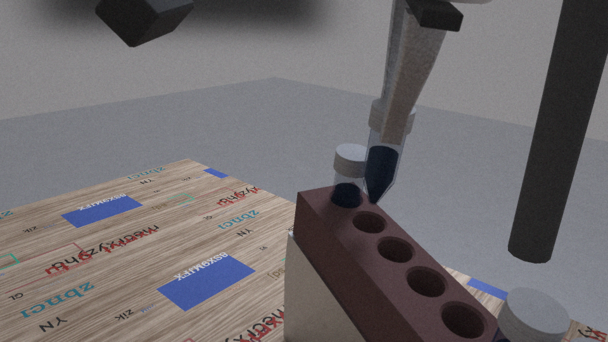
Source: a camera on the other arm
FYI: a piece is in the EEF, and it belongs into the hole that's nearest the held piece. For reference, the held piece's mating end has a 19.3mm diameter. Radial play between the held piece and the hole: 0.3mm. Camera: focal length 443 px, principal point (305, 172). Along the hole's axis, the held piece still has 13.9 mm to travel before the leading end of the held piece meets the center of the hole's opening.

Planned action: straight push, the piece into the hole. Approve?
Yes. It's lined up and straight, so push it straight in.
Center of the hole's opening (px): (368, 221)
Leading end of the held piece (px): (372, 202)
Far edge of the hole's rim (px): (370, 212)
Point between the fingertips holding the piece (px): (388, 128)
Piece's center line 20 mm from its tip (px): (379, 173)
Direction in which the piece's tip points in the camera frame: [-0.10, 0.86, 0.50]
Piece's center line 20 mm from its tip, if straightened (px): (379, 173)
